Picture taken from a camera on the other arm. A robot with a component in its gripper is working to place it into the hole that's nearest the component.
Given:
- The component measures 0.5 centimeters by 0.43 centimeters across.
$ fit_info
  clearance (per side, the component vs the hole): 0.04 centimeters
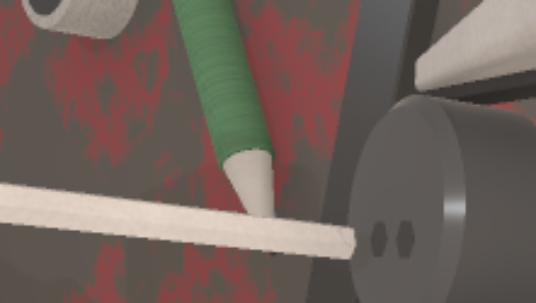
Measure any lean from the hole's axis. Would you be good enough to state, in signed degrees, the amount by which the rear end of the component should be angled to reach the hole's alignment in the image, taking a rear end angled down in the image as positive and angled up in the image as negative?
+2°
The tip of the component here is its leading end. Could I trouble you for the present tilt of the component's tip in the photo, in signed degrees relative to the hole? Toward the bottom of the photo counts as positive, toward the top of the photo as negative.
+2°
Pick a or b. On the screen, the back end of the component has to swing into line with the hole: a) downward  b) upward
a
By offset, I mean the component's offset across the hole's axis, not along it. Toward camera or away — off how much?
2.0 mm away from the camera.
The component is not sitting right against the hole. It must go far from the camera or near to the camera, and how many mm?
Near to the camera, by 2.0 mm.
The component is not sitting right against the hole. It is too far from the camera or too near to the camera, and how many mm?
Too far from the camera, by 2.0 mm.
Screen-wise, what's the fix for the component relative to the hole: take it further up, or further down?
Take it further up on the screen.
